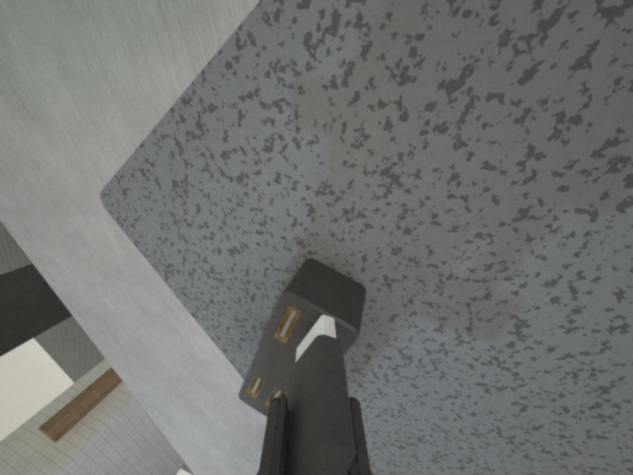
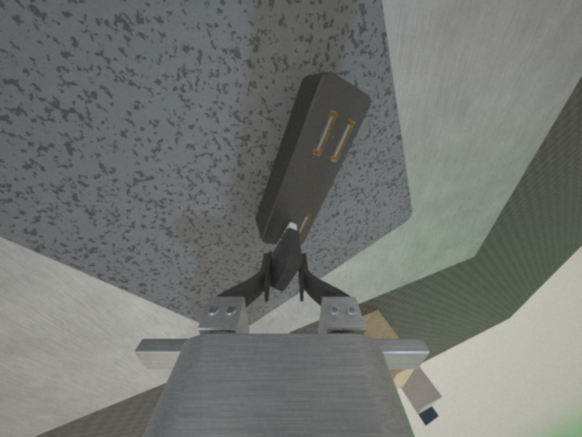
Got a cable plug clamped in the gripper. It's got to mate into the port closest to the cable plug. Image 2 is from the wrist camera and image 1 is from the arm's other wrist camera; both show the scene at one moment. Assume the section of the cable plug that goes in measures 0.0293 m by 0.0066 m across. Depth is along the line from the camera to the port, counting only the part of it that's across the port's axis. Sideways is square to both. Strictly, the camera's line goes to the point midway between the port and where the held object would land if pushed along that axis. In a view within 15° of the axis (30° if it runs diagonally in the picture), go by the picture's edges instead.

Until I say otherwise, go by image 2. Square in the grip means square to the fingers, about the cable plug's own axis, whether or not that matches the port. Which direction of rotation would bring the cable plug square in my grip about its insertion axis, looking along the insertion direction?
Counterclockwise
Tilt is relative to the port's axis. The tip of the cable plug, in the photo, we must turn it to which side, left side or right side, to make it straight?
left
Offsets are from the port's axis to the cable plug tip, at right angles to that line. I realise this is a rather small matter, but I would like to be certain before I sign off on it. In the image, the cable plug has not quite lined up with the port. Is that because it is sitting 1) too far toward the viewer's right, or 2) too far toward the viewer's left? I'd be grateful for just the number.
2
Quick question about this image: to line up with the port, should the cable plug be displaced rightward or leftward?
It should be displaced rightward.
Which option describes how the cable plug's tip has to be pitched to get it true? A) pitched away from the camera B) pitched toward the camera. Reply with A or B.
B
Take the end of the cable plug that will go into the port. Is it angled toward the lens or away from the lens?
Away from the lens
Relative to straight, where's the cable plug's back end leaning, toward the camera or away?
It's leaning toward the camera.
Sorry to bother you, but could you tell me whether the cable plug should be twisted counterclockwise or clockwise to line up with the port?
Counterclockwise
